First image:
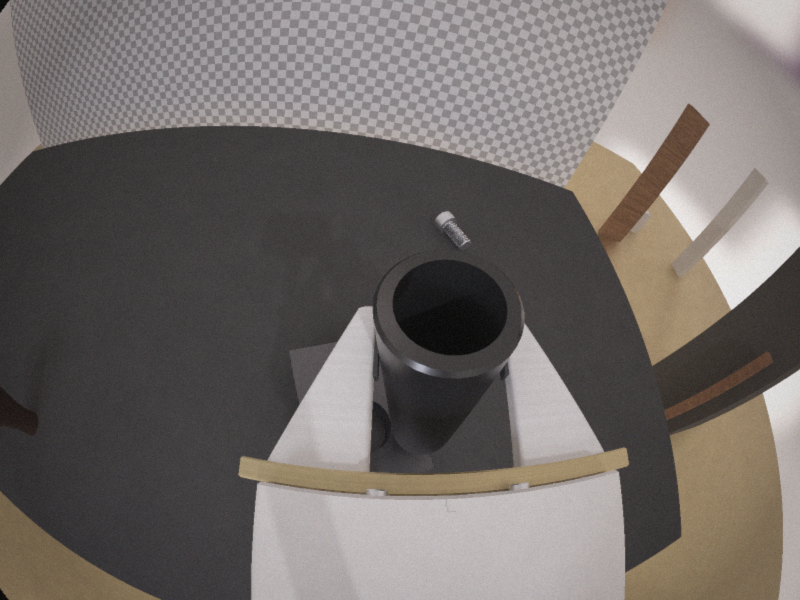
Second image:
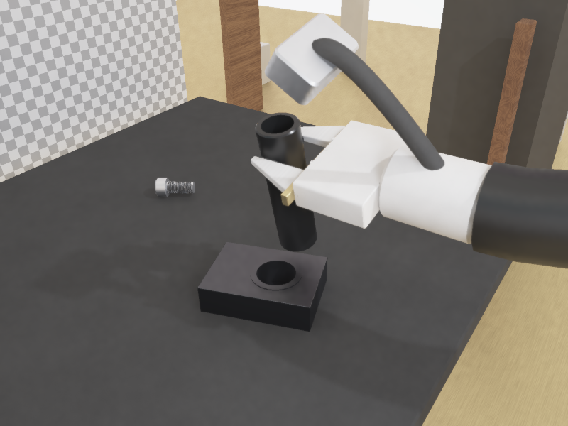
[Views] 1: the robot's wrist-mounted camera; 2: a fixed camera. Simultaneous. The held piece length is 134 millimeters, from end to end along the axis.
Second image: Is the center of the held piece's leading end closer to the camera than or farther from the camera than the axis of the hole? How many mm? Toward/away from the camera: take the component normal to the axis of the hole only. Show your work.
The second image: leading end at (298, 237), hole at (276, 272)
The first image: leading end at (422, 425), hole at (362, 425)
Let g be the gap along the axis, d the offset away from the second image's camera, and s the offset to the right in the second image
s ≈ 22.2 mm
In the second image it looks 33.5 mm out along the axis: 0.78 g + 0.62 d - 0.02 s = 33.5
In the first image it looks 15.1 mm out along the axis: 0.21 g + 0.81 d - 0.54 s = 15.1
Solving: g = 21.3 mm, d = 27.9 mm
Answer: 27.9 mm farther

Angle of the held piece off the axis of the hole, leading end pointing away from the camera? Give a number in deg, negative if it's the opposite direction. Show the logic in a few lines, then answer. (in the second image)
Leading end at (298, 237)
50 mm back along its center line: (291, 200)
If it were straight, that would be at (298, 194)
The difference has a component of 4.6 px closer to the camera
At about 0.54 px/mm, that's 4.6 / 0.54 = 8.5 mm
Its rear end leans asin(8.5 / 50) = 10° that way, so its leading end points farther from the camera
Answer: +10
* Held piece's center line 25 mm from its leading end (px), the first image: (424, 416)
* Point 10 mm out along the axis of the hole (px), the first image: (364, 422)
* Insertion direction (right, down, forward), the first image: [-0.22, 0.56, 0.80]
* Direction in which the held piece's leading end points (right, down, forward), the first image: [0.00, 0.58, 0.81]
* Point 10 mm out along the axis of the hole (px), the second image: (276, 264)
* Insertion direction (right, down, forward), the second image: [0.02, 0.84, 0.53]
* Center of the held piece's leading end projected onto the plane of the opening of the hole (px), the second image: (298, 255)
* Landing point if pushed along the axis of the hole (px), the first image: (413, 431)

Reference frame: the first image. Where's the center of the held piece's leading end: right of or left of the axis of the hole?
Right

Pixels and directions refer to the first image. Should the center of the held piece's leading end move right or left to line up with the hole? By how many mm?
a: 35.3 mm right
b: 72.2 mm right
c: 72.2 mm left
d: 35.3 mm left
d
